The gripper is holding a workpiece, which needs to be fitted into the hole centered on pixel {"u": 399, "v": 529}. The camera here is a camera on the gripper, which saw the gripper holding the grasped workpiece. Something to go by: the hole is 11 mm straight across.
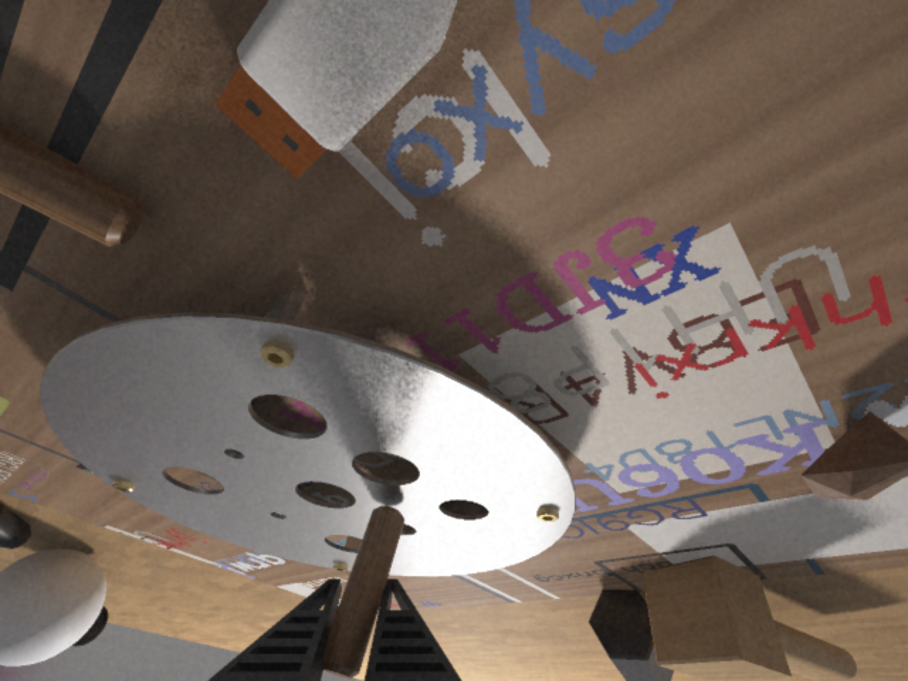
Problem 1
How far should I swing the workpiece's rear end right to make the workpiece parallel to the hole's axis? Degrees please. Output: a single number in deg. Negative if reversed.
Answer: +7
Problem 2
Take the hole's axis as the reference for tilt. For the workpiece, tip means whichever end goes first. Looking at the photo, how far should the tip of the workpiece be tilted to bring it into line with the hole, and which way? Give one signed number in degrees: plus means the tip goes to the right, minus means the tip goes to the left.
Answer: -7°
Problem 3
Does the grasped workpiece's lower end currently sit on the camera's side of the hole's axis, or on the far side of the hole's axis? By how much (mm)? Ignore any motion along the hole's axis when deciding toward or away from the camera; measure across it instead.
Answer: camera's side, 18.4 mm
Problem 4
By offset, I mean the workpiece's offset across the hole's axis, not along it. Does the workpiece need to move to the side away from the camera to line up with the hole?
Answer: Yes
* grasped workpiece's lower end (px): (390, 511)
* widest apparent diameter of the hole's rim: 33 px
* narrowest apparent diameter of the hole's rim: 12 px
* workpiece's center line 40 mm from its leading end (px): (338, 670)
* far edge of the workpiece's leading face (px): (389, 515)
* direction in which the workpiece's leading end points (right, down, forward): [0.22, -0.71, 0.67]
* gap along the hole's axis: 1.8 mm
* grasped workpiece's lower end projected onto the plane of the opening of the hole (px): (391, 505)
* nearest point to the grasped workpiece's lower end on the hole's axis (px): (398, 534)
